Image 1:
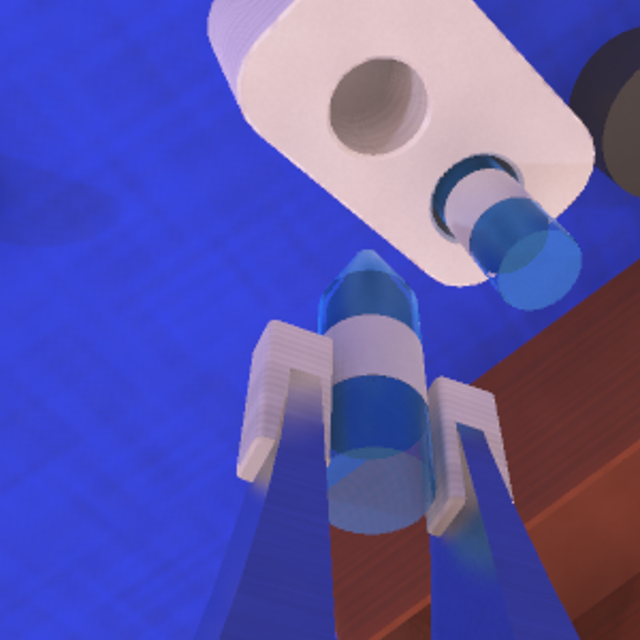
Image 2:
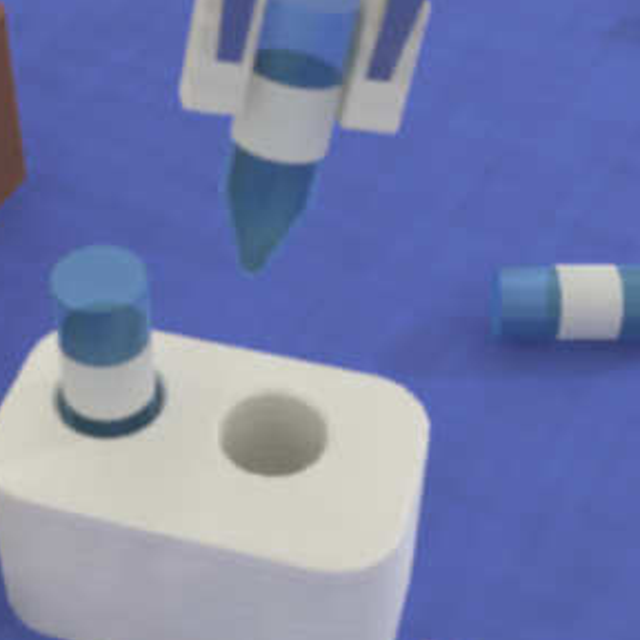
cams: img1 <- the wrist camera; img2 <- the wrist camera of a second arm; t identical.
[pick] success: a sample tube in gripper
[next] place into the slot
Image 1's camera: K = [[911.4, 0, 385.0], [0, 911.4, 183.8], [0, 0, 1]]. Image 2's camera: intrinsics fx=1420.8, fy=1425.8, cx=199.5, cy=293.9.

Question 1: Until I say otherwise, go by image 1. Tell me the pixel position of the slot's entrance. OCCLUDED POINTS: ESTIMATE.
(380, 109)

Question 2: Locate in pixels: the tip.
(367, 258)

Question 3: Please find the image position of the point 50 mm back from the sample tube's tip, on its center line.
(372, 487)

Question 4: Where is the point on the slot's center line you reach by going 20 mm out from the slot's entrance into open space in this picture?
(416, 152)

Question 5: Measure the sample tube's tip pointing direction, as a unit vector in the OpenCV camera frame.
[-0.03, -0.51, 0.86]

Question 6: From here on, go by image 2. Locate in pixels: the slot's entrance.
(272, 431)

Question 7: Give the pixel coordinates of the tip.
(249, 271)

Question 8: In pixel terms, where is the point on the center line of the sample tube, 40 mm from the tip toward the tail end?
(297, 57)

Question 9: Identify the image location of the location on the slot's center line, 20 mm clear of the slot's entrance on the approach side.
(274, 348)

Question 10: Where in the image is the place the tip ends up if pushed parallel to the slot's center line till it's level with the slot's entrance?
(249, 342)

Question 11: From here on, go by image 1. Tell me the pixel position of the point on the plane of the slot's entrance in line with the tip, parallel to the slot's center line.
(341, 214)

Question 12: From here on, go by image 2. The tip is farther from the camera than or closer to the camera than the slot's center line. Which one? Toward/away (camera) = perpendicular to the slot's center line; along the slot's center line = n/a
Farther

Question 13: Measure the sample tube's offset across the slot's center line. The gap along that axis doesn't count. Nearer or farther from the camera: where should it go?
nearer

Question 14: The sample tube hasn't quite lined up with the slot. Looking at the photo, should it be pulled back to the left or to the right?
It should be pulled back to the right.

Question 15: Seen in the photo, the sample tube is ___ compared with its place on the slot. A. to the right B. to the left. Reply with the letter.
B

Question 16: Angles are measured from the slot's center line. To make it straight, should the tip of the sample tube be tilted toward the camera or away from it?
The tip should be tilted 12.2° away from the camera.

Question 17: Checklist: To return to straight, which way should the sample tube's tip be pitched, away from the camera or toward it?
The tip should be pitched 12.2° away from the camera.

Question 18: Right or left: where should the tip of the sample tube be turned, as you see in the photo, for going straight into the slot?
right

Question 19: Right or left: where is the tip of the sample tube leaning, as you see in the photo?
left

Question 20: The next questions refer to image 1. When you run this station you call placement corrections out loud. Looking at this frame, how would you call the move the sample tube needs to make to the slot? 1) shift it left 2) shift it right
2

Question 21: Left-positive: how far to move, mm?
-8 mm

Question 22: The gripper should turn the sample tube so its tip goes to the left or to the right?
So the tip goes to the left.
